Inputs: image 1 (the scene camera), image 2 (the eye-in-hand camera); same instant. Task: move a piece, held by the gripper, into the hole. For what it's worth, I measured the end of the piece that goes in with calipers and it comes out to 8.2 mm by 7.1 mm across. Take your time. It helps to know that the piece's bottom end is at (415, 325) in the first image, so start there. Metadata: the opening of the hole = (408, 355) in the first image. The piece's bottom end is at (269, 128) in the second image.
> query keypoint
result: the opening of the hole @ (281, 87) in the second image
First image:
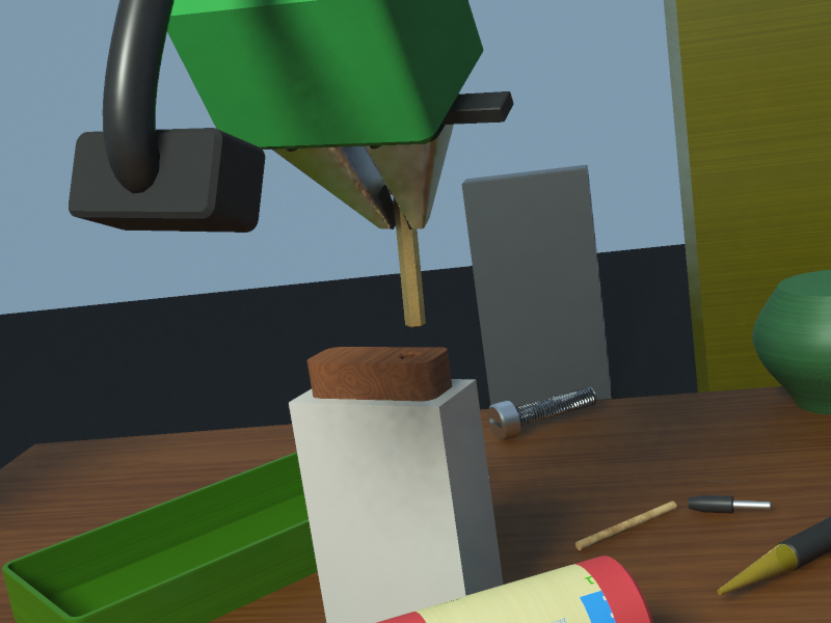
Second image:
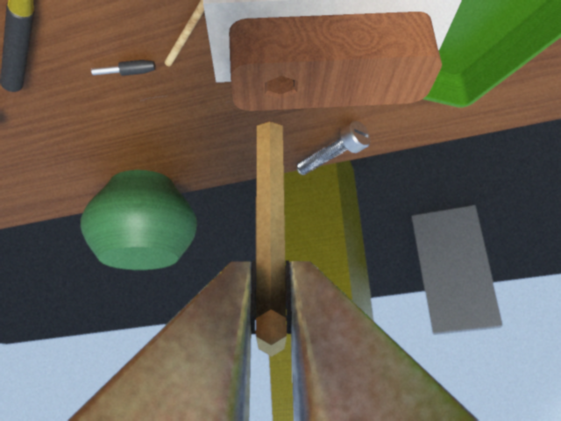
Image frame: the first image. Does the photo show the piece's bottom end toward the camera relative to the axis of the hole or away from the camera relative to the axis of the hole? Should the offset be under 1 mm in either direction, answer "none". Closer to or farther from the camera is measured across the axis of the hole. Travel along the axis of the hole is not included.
none
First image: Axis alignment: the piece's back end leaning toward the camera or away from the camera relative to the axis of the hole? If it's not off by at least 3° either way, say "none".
none
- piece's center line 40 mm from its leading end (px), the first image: (406, 226)
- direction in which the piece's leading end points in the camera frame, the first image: [0.09, 0.96, 0.25]
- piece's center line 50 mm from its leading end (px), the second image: (270, 307)
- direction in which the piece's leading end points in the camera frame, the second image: [-0.01, -0.93, 0.38]
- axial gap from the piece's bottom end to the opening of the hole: 12 mm
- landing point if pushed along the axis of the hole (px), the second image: (267, 92)
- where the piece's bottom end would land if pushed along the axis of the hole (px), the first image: (419, 353)
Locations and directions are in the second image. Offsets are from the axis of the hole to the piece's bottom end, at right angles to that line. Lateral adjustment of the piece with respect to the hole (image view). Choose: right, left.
Right
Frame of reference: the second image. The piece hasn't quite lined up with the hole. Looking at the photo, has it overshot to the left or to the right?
It has overshot to the left.
